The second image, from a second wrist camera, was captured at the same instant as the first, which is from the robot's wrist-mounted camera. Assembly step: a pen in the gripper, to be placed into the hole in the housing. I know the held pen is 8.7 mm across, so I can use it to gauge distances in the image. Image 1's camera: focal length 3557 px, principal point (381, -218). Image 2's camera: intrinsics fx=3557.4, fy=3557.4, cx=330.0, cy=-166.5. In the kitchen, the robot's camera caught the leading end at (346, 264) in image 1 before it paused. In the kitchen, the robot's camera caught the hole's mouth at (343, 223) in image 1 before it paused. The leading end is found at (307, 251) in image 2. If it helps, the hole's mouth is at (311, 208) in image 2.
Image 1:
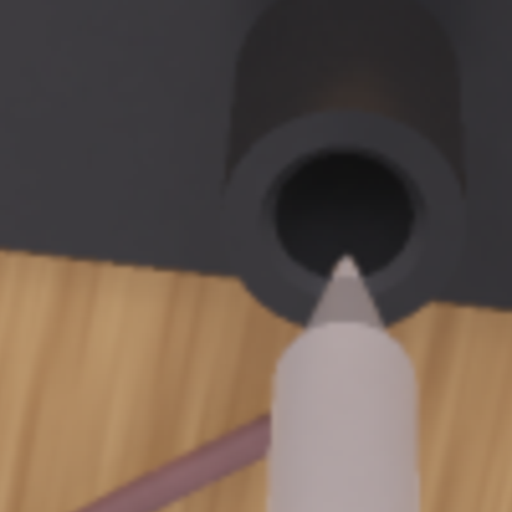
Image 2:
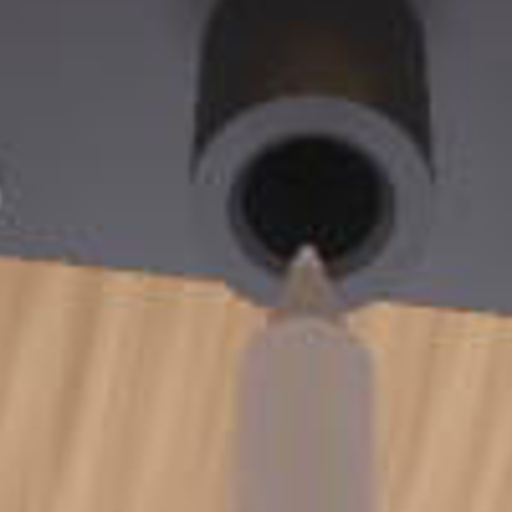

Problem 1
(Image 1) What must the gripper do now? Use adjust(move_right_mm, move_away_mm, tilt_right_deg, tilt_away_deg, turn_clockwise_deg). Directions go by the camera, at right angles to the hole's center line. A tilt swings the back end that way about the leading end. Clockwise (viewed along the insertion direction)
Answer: adjust(-0.2, 0.0, 0, 0, 0)
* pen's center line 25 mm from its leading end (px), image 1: (343, 452)
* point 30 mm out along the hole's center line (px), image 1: (338, 442)
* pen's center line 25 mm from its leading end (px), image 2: (303, 450)
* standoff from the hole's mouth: 6.3 mm
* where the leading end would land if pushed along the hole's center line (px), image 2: (308, 208)
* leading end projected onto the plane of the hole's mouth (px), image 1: (347, 223)
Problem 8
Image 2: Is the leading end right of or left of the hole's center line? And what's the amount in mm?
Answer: left, 0.2 mm
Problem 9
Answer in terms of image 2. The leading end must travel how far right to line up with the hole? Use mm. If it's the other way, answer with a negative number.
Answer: 0.2
